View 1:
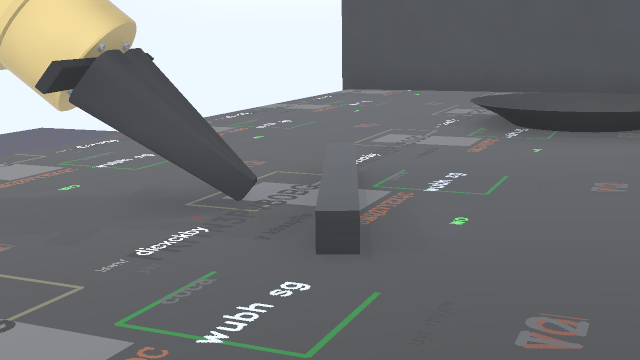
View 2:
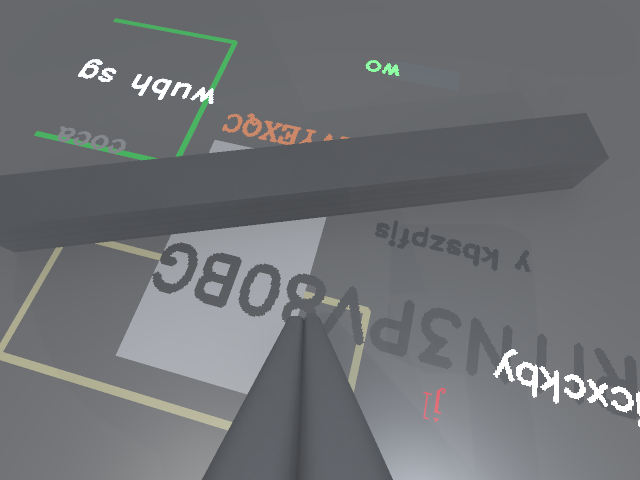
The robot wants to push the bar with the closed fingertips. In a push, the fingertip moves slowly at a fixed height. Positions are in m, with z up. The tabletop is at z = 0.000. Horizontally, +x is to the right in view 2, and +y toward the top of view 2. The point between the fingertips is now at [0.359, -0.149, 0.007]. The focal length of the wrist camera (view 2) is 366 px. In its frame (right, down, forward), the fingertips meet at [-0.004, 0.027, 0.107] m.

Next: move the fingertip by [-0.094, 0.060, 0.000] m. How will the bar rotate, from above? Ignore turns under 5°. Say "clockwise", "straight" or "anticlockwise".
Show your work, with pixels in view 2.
The push goes from [304, 333] to [47, 162].
In view 2, it goes mostly left.
The center of mass is at [296, 183]. Projected to the push's height, it's at [297, 187].
The push's line passes below the center of mass.
Pushing left, below the center of mass, turns it clockwise.
Answer: clockwise

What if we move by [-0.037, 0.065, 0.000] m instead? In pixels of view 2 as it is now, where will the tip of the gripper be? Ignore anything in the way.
[205, 150]

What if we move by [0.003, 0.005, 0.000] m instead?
[315, 316]

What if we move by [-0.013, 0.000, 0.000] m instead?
[260, 333]
